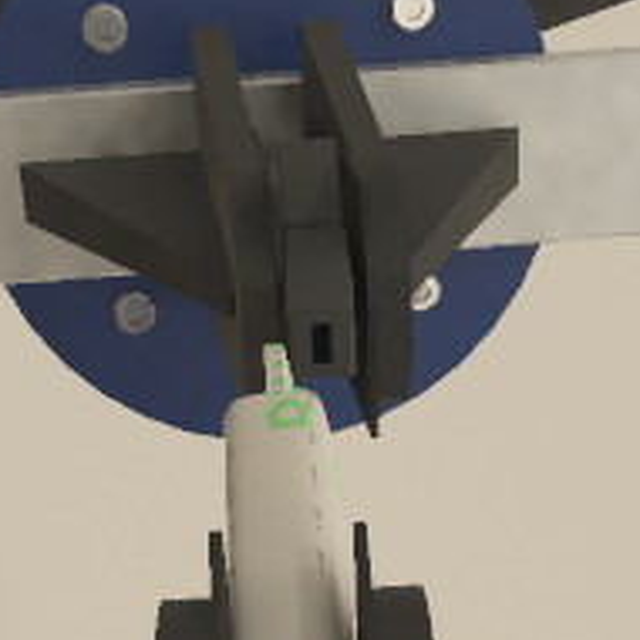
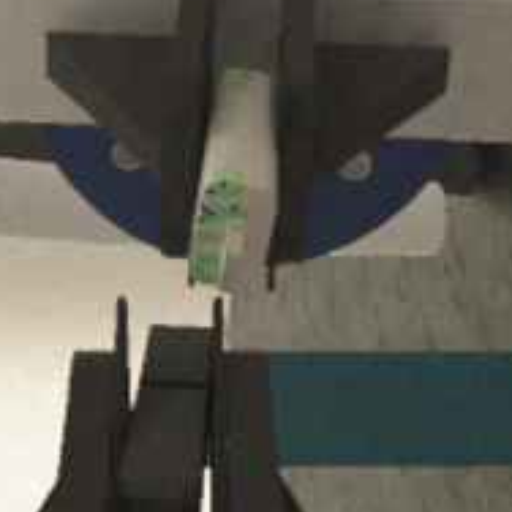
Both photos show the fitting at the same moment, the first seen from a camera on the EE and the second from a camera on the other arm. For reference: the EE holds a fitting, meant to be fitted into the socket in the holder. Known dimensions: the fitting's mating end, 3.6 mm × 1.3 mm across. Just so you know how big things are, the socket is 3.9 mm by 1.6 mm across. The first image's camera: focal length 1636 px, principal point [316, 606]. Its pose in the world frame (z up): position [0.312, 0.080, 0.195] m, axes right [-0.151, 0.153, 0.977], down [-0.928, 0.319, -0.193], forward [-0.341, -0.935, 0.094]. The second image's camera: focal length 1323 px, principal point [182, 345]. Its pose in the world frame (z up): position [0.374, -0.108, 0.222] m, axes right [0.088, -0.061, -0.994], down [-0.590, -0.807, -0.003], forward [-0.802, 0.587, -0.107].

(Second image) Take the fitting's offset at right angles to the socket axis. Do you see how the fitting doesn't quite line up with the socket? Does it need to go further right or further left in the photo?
It needs to go further left.

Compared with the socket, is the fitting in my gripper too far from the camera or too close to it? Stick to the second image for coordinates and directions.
It's too close to the camera.

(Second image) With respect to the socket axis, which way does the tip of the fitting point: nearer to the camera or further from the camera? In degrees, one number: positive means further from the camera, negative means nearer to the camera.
-1

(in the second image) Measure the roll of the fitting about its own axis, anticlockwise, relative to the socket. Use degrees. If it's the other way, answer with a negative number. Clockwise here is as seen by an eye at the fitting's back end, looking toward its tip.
9

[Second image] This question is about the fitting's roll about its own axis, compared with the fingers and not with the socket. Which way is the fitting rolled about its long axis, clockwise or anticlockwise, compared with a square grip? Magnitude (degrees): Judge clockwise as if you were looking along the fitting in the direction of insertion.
9° anticlockwise

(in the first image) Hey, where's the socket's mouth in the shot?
[322, 343]

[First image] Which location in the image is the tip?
[278, 362]

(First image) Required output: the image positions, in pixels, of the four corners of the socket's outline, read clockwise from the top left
[311, 324], [331, 323], [332, 362], [313, 363]

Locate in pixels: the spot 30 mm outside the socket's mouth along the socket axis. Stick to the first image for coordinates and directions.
[345, 629]

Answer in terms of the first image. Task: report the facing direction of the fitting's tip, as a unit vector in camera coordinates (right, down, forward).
[-0.05, -0.74, 0.67]

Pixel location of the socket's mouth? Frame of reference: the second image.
[181, 365]

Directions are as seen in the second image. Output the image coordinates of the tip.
[229, 274]

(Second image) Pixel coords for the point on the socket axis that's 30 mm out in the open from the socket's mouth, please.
[200, 234]

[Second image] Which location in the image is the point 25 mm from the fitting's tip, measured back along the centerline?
[235, 182]

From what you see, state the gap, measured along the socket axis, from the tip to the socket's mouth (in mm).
7.9

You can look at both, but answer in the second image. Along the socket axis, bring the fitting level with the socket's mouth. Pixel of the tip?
[226, 312]

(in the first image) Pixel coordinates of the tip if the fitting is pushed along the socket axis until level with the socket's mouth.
[275, 296]
